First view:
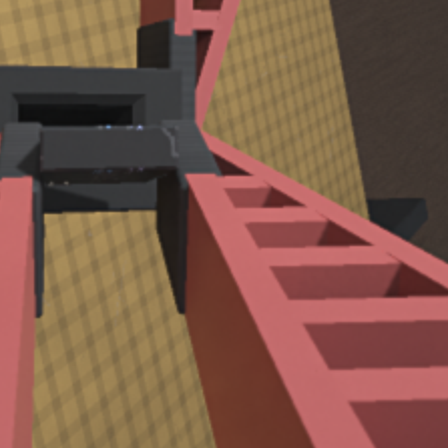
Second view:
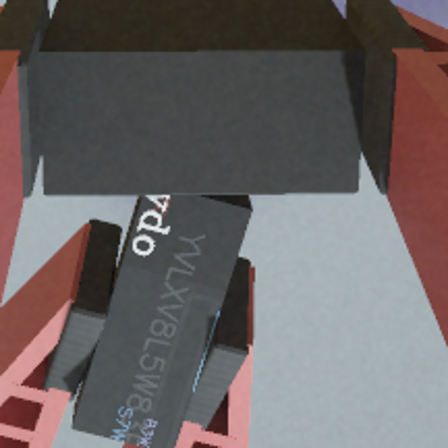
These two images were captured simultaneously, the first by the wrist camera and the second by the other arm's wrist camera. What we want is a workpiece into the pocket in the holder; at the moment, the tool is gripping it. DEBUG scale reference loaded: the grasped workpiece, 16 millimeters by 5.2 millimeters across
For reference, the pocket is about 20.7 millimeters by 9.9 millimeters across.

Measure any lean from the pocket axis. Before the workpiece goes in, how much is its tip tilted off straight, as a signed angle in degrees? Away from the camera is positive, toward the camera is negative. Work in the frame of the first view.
+16°
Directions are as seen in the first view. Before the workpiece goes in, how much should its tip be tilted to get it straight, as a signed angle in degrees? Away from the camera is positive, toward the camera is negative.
-16°
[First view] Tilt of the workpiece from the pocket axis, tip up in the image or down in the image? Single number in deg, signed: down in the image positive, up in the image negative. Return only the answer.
4
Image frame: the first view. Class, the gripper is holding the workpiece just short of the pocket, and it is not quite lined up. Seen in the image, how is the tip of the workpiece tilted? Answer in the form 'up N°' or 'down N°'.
down 4°
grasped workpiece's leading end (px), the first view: (94, 168)
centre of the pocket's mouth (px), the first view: (80, 132)
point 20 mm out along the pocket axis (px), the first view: (121, 128)
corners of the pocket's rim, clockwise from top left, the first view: (20, 103), (136, 104), (137, 160), (21, 162)
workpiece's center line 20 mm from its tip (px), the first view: (100, 160)
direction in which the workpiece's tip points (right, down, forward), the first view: [-0.03, 0.13, 0.99]
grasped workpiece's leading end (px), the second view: (199, 186)
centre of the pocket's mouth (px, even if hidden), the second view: (202, 157)
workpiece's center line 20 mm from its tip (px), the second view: (161, 306)
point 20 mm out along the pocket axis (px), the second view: (201, 285)
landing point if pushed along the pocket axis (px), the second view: (200, 138)
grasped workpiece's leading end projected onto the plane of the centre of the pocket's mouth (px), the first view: (80, 167)
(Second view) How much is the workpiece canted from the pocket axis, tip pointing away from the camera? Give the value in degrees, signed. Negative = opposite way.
5
